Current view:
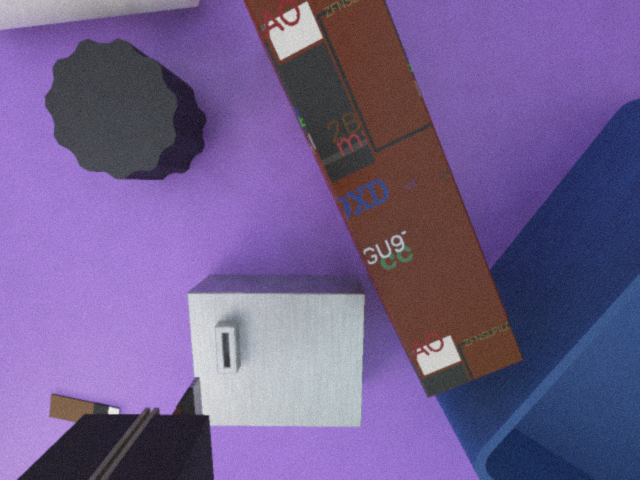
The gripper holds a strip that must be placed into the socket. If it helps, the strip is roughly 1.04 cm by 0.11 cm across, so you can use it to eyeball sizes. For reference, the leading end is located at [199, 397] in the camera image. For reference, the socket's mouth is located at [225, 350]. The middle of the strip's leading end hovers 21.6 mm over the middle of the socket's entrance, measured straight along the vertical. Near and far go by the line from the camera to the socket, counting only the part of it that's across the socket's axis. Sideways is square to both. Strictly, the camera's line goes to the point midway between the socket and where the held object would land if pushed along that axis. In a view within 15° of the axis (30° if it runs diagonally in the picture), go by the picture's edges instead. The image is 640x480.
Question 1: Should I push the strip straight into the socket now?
Yes. It's lined up and straight, so push it straight in.
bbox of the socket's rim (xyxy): [221, 333, 229, 367]
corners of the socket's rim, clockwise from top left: [221, 333], [227, 333], [229, 367], [224, 367]
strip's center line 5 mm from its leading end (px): [190, 411]
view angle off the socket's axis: 32°
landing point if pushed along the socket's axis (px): [225, 350]
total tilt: 0°
